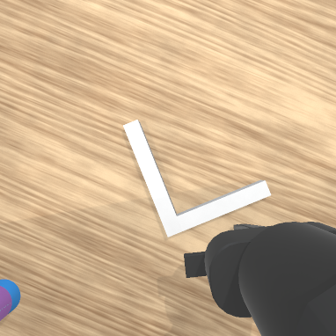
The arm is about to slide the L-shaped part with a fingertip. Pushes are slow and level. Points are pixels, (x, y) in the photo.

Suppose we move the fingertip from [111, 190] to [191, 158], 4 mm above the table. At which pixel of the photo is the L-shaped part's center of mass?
[184, 189]

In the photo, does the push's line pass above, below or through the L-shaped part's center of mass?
Above it

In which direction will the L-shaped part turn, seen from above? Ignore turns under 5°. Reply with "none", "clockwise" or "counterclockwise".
clockwise
